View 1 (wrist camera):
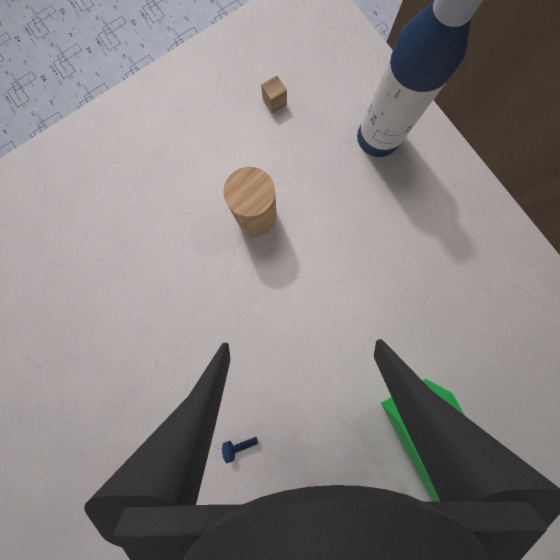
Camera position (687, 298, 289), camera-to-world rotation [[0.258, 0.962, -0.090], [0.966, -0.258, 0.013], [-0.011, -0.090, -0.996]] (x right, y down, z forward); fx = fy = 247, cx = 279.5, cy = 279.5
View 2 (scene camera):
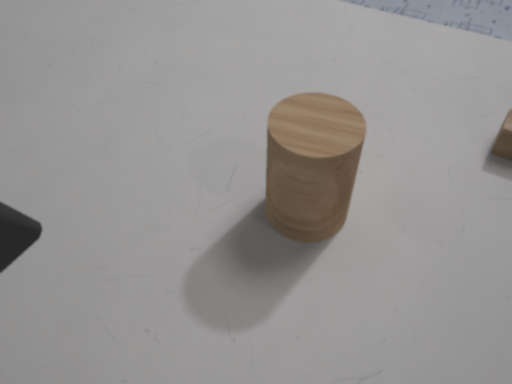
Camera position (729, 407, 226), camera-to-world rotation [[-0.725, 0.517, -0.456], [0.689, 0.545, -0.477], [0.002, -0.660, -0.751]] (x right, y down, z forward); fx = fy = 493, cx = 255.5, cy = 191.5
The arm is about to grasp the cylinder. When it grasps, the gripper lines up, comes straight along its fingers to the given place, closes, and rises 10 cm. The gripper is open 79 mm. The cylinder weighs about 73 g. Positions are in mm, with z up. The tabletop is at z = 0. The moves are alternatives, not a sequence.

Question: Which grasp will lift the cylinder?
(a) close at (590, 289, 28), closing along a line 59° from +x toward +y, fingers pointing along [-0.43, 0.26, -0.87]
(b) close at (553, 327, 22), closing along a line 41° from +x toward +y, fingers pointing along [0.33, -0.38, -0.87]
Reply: (a)

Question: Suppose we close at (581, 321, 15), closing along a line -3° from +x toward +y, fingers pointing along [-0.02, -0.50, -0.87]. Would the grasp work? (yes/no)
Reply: no

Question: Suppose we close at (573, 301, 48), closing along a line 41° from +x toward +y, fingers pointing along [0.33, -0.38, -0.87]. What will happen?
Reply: It's held firmly, and lifts cleanly.

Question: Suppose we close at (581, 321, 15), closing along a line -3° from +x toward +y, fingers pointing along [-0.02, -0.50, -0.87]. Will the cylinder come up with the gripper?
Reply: No.

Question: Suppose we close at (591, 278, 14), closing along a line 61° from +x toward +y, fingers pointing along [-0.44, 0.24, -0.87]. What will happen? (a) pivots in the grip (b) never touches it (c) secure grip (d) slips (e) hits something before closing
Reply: d

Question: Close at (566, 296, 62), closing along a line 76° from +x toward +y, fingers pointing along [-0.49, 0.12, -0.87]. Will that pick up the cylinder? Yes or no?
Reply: Yes

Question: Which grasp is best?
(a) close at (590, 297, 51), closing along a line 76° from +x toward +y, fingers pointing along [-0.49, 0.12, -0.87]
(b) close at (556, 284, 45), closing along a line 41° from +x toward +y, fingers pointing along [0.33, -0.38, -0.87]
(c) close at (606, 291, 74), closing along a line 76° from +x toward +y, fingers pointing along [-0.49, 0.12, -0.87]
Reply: (a)

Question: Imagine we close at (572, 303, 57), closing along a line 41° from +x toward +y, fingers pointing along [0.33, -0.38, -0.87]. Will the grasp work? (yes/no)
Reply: yes

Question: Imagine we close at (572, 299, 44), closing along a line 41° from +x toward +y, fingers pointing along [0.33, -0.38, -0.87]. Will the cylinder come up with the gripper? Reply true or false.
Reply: true
